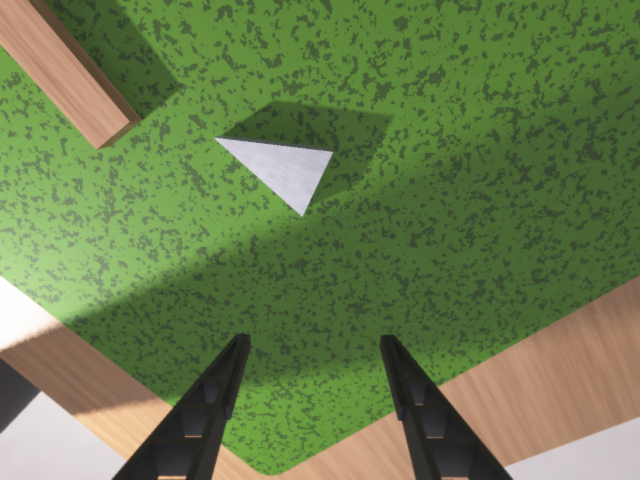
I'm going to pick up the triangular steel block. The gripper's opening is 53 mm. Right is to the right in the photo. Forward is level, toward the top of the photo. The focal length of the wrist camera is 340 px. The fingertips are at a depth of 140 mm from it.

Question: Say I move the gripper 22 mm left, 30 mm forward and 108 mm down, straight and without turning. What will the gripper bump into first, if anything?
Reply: The table

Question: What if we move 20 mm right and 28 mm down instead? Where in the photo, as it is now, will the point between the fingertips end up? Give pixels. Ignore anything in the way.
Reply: [356, 302]

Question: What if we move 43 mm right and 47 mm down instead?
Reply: [395, 283]

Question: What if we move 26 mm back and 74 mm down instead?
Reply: [316, 298]

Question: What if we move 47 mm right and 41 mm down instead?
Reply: [406, 288]
